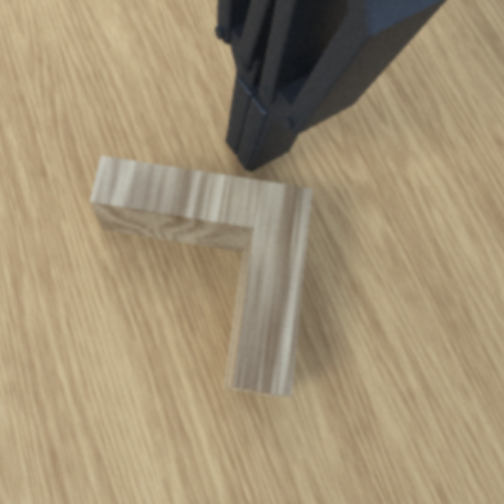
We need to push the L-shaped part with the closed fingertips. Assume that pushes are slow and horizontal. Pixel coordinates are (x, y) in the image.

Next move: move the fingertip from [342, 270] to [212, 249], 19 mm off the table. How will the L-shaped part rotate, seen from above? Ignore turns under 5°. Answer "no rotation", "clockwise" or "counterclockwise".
no rotation
